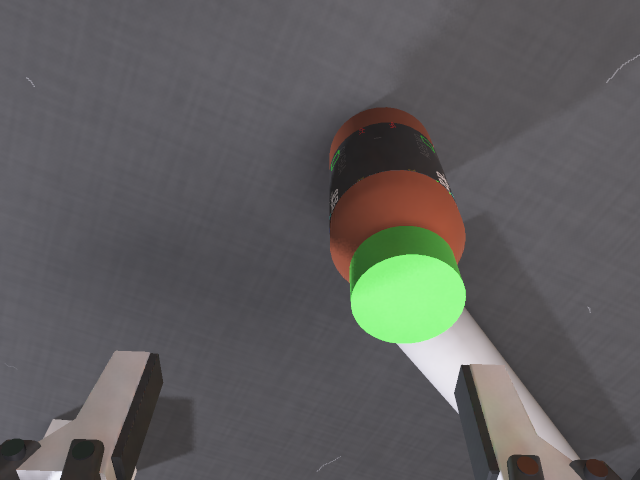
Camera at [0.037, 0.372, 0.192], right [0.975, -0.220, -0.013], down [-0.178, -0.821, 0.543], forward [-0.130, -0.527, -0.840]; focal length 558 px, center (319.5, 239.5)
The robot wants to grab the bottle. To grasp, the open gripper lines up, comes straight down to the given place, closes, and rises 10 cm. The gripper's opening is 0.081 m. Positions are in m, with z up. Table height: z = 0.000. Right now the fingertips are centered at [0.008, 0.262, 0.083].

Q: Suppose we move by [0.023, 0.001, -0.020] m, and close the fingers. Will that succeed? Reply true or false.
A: false

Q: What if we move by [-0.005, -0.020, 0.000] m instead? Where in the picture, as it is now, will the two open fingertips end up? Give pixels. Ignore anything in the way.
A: [169, 417] and [444, 427]

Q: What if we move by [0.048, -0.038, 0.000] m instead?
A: [360, 433] and [630, 443]

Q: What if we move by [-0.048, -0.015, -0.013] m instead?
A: [46, 392] and [300, 401]

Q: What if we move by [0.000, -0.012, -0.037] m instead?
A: [202, 311] and [439, 320]

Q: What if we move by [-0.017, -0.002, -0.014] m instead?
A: [122, 346] and [390, 356]

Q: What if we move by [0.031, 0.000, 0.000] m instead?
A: [269, 349] and [572, 360]

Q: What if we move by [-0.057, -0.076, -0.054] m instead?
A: [134, 417] and [318, 424]

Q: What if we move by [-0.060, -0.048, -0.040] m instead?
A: [88, 400] and [294, 408]
